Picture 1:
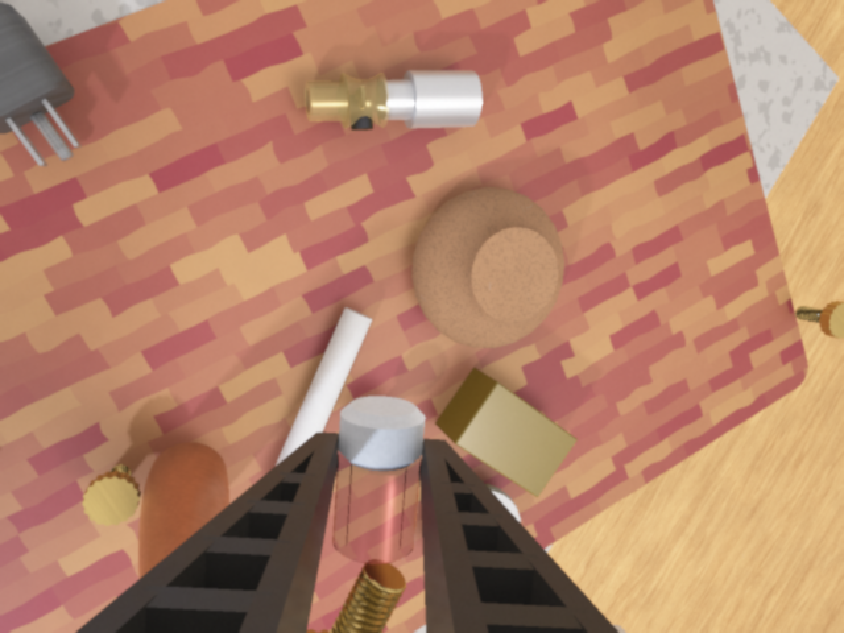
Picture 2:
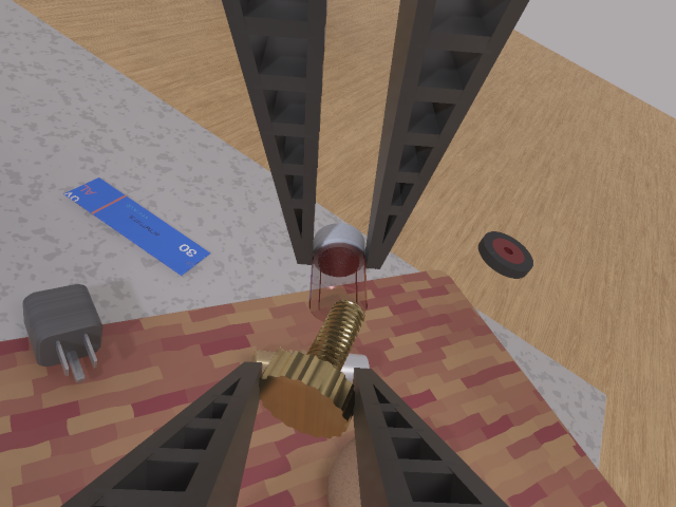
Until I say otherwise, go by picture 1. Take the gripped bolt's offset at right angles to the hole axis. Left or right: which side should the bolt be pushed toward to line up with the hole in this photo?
left
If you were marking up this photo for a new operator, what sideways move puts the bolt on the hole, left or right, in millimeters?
Left, 2 mm
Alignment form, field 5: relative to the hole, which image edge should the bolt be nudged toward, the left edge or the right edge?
Left edge
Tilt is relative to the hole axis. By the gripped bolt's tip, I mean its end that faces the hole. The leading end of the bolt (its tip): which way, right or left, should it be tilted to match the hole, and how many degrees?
Left, 21°
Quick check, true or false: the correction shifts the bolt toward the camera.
False
